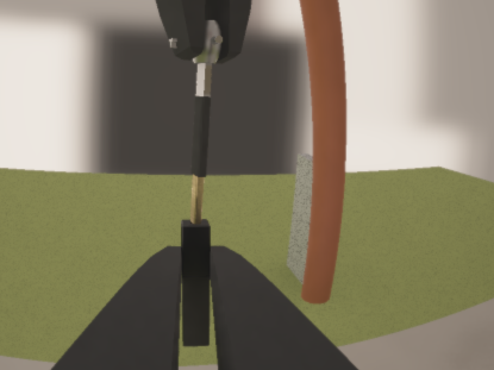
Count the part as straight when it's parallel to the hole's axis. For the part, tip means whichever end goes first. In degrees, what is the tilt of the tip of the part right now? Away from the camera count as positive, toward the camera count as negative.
+7°

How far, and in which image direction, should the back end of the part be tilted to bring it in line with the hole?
3° to the left

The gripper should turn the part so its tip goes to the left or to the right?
So the tip goes to the right.
